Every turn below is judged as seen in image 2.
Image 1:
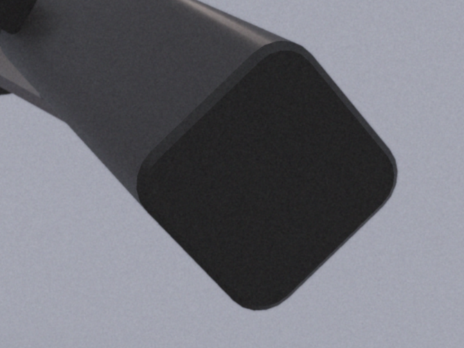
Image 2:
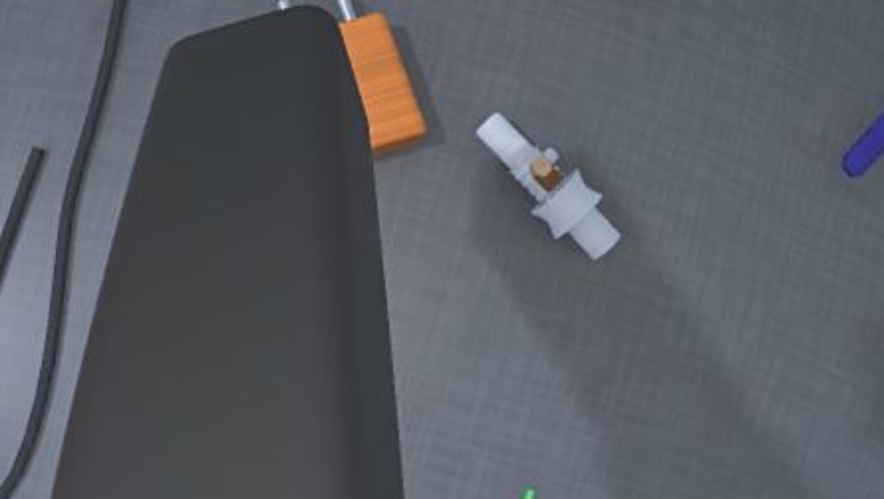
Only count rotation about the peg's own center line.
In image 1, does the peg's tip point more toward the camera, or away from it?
toward

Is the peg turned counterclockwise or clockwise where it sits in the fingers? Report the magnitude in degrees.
counterclockwise, 16°
